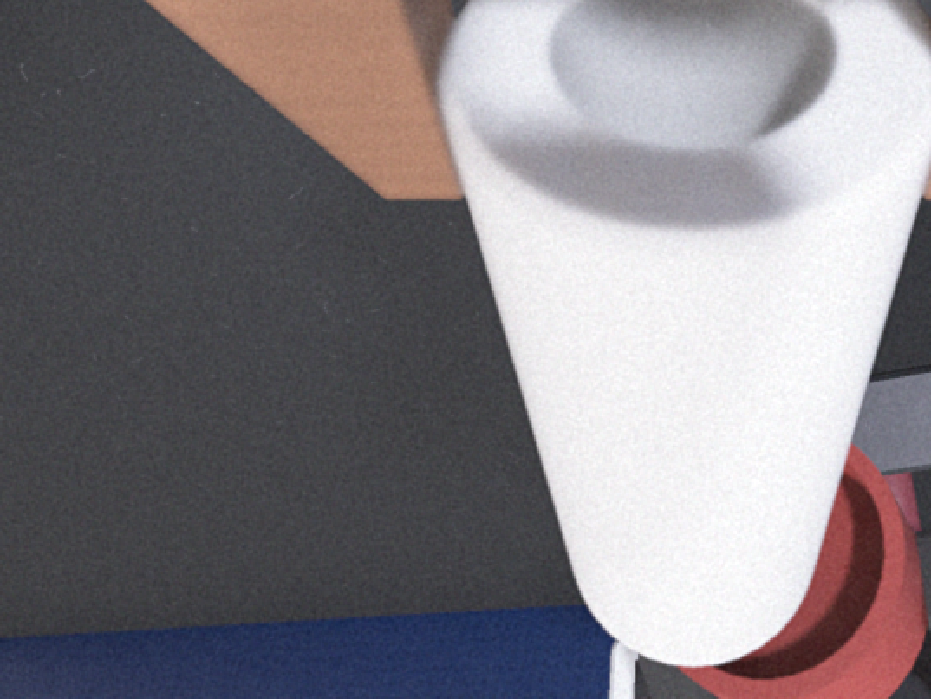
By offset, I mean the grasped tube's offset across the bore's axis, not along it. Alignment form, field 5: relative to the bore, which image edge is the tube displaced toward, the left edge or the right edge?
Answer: Left edge
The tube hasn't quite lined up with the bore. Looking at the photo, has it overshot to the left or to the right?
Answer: It has overshot to the left.
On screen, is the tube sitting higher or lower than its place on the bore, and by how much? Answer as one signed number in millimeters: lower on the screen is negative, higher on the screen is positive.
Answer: -3 mm
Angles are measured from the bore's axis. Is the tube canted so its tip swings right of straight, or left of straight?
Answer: Left
